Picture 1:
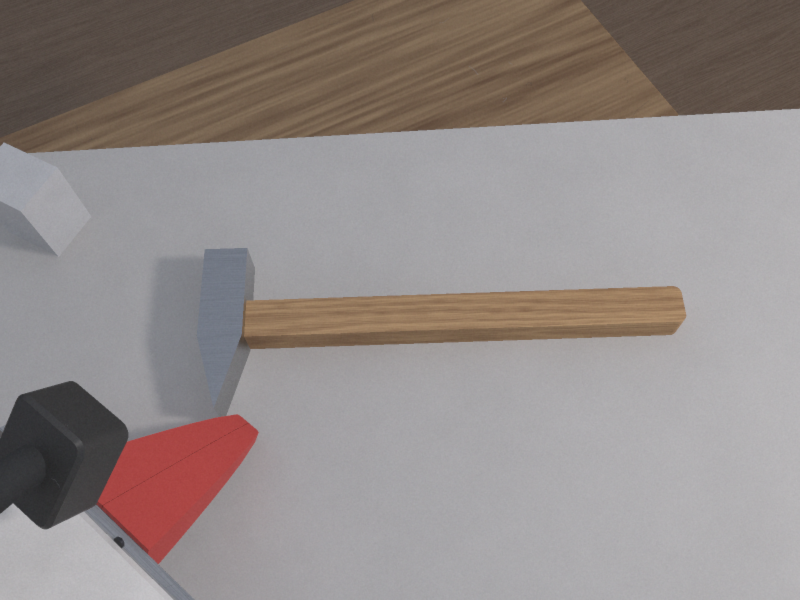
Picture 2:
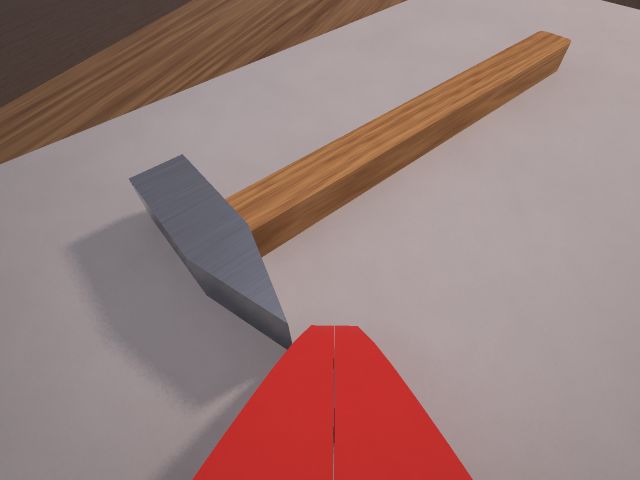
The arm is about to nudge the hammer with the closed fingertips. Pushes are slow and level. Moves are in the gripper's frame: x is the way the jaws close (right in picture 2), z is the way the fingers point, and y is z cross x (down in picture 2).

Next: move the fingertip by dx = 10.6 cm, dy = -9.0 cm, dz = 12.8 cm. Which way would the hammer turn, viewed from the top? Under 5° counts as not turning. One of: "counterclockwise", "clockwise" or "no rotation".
no rotation

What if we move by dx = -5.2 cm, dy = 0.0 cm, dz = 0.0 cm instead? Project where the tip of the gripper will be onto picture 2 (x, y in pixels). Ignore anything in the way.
(179, 331)
